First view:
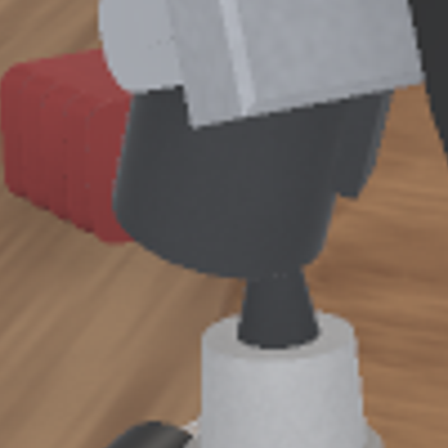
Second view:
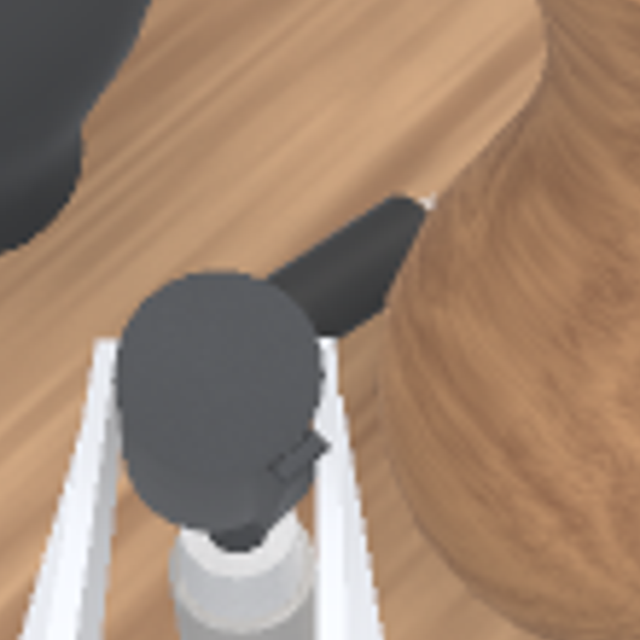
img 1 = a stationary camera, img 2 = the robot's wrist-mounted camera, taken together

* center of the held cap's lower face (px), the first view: (218, 220)
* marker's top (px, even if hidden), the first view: (275, 262)
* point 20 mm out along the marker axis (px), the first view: (265, 35)
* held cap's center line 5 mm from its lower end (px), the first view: (229, 171)
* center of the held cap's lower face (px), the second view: (209, 447)
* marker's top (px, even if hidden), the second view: (235, 497)
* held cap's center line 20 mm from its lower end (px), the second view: (214, 410)
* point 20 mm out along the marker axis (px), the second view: (226, 405)
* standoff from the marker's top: 3.2 mm
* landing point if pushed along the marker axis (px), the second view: (210, 461)
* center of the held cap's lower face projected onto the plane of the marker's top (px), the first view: (220, 254)
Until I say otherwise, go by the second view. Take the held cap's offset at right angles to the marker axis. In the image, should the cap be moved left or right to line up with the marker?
Right
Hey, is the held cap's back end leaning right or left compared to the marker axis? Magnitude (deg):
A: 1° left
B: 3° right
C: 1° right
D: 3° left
B
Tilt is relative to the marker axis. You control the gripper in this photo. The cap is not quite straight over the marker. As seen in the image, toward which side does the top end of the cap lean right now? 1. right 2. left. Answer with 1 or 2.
1
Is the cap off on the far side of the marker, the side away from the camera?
Yes
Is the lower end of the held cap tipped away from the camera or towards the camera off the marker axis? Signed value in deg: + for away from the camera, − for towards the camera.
19
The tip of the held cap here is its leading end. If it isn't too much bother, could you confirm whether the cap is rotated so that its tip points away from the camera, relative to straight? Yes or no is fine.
Yes
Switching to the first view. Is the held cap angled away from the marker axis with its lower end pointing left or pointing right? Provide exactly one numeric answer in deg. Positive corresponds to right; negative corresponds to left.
-13
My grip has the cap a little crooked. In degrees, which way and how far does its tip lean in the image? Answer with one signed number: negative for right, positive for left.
13°
